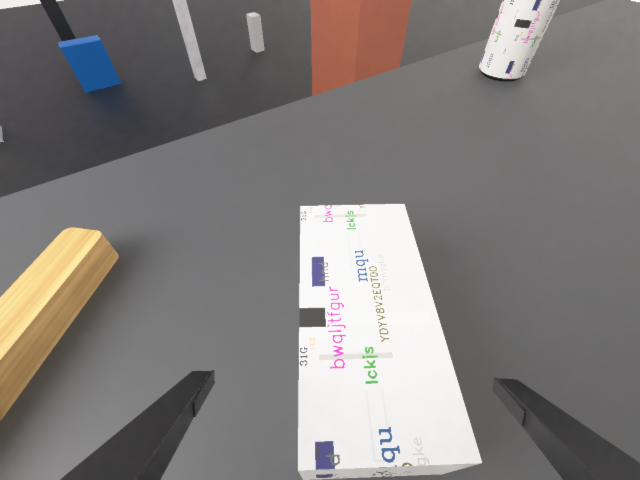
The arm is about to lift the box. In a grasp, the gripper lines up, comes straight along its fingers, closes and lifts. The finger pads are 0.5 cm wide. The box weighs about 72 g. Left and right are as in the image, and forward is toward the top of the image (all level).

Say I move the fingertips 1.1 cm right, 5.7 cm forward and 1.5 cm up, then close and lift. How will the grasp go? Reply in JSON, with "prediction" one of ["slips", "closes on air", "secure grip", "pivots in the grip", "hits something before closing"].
{"prediction": "closes on air"}

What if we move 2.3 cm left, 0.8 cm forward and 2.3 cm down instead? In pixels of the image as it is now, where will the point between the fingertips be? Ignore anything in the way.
[288, 376]

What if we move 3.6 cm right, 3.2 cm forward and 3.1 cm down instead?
[420, 329]

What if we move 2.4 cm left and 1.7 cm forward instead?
[283, 331]

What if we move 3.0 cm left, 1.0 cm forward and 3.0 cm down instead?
[274, 377]

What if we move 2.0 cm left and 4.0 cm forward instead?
[297, 277]

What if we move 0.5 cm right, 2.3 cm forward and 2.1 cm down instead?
[358, 339]

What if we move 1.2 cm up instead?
[355, 368]
